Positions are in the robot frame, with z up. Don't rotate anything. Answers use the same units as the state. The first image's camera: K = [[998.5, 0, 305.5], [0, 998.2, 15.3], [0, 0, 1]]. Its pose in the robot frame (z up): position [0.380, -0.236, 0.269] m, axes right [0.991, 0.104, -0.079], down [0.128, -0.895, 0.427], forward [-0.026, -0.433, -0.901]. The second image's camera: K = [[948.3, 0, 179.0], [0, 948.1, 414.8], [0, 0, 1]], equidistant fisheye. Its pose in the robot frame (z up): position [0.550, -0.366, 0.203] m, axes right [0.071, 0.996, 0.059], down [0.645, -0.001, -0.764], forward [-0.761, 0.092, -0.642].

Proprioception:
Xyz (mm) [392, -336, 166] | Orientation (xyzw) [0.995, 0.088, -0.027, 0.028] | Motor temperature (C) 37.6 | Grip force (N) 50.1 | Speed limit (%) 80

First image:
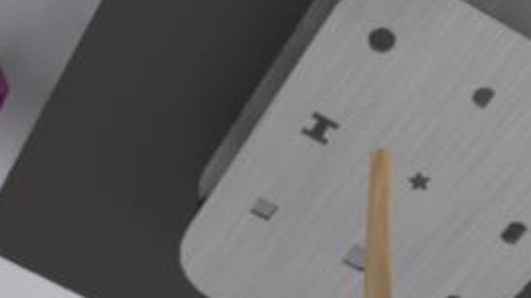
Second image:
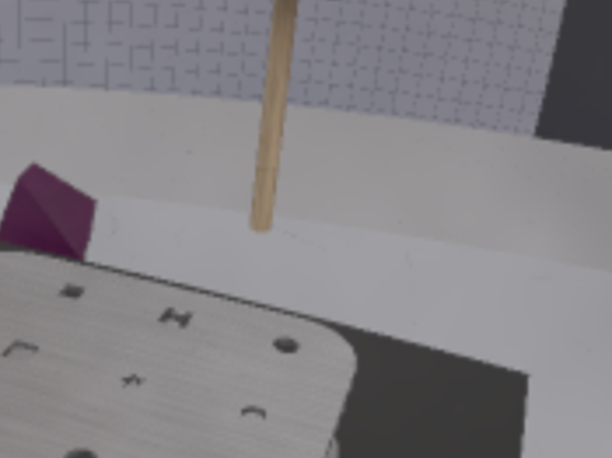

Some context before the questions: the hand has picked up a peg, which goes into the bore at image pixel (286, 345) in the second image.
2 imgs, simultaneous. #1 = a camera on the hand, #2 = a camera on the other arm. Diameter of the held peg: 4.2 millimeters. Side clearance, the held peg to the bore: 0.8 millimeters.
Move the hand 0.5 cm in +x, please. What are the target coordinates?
[397, -336, 166]
